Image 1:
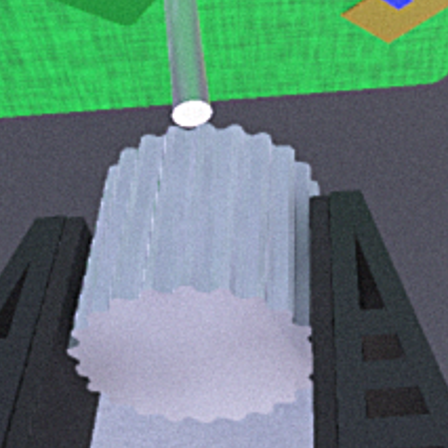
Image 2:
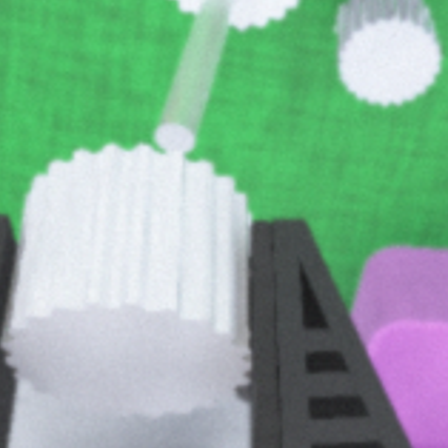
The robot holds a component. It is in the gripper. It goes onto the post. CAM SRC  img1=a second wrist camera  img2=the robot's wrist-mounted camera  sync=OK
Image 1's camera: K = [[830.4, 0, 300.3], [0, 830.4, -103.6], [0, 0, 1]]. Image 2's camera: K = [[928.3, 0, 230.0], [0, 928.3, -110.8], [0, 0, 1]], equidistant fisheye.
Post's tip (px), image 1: [192, 114]
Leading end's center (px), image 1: [212, 196]
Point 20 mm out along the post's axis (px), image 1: [205, 236]
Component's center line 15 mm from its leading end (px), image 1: [202, 301]
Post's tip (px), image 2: [174, 139]
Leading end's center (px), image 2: [138, 217]
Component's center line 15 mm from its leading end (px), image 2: [130, 315]
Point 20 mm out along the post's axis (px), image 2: [141, 243]
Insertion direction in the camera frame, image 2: [0.16, -0.44, 0.88]
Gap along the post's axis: 14.9 mm
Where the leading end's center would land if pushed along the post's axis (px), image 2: [163, 141]
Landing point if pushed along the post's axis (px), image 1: [202, 108]

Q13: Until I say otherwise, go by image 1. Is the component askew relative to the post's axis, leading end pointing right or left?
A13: Right

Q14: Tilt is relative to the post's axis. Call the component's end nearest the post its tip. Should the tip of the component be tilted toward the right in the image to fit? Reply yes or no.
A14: no

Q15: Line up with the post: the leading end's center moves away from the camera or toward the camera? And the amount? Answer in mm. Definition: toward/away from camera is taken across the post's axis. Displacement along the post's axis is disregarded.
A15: 1.0 mm away

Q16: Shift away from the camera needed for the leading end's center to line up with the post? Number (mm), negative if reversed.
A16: +1.0

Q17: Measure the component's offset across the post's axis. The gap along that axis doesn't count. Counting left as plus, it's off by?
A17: -1.5 mm

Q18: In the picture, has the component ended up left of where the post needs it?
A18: No

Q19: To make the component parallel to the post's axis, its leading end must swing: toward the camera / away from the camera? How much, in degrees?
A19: 5° toward

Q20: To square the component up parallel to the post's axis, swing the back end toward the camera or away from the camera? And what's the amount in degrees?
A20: 5° away

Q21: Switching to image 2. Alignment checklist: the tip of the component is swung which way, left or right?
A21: left

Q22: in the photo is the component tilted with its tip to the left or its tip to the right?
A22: left
